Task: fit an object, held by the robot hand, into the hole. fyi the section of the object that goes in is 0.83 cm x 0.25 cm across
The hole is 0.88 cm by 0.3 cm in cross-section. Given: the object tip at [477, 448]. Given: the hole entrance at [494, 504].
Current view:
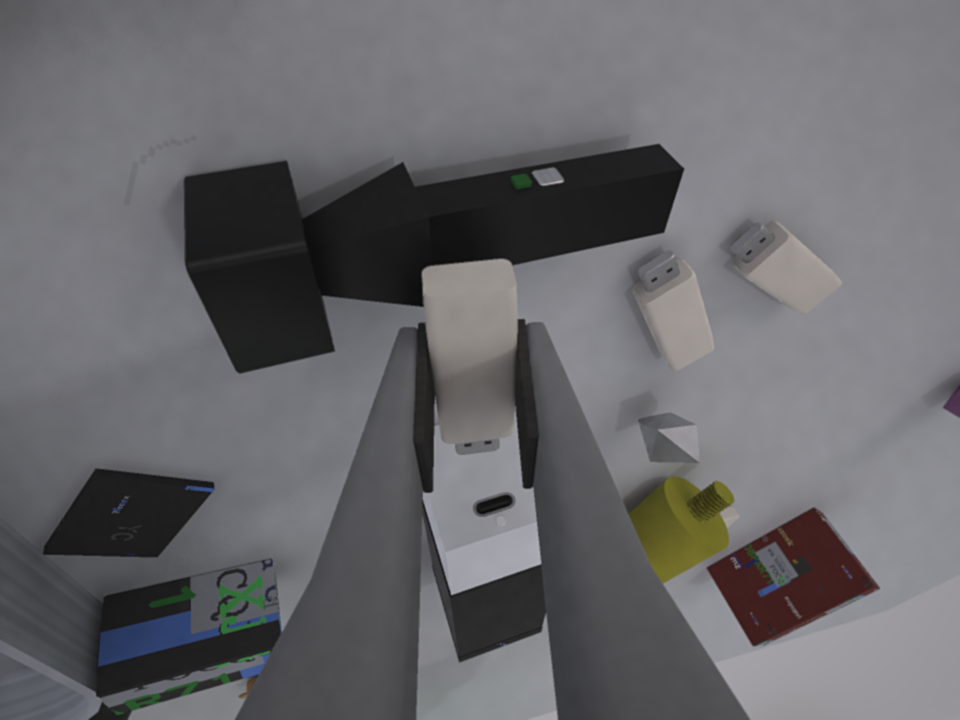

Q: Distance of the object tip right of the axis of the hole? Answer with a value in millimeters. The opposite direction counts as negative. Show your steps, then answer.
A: Tip at [477, 448], hole at [494, 504]
Gap along the axis ≈ 28.4 mm
Pushed straight in, it lands at [478, 514]
Its miss has a component of 15.4 px left
Scale that way ≈ 4.43 px/mm
Offset = 15.4 / 4.43 = 3.5 mm
=> -3.5
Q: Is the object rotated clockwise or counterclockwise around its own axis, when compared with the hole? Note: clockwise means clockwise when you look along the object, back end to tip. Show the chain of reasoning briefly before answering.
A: Across its tip, its midline runs from [455, 451] to [499, 445]
Matched to the hole, that would run from [456, 454] to [498, 442]
So it's rolled about 11° clockwise
=> clockwise
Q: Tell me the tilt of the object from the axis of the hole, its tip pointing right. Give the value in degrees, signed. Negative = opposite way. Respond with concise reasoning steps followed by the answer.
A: Tip at [477, 448]
30 mm back along its center line: [471, 335]
If it were straight, that would be at [475, 341]
The difference has a component of 4.1 px left
At about 6.79 px/mm, that's 4.1 / 6.79 = 0.6 mm
Its back end leans asin(0.6 / 30) = 1° that way, so its tip points right
=> 1
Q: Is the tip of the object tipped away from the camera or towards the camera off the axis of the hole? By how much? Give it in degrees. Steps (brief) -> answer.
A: Tip at [477, 448]
30 mm back along its center line: [471, 335]
If it were straight, that would be at [475, 341]
The difference has a component of 6.5 px away from the camera
At about 5.06 px/mm, that's 6.5 / 5.06 = 1.3 mm
Its back end leans asin(1.3 / 30) = 2° that way, so its tip points towards the camera
=> towards, 2 deg
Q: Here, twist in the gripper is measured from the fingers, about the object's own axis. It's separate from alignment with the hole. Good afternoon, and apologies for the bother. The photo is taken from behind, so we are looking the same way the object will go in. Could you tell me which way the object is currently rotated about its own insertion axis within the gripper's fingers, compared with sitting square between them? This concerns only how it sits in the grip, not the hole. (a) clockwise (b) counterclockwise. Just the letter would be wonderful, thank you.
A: b
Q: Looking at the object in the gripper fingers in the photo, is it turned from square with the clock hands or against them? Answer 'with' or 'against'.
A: against
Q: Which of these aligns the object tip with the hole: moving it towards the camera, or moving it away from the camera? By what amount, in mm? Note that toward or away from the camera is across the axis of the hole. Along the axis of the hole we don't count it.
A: away, 2.4 mm
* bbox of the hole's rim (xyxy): [475, 494, 512, 514]
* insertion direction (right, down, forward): [0.01, 0.64, 0.77]
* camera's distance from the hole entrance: 13.5 cm
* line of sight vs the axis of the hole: 26 deg
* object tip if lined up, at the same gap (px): [496, 437]
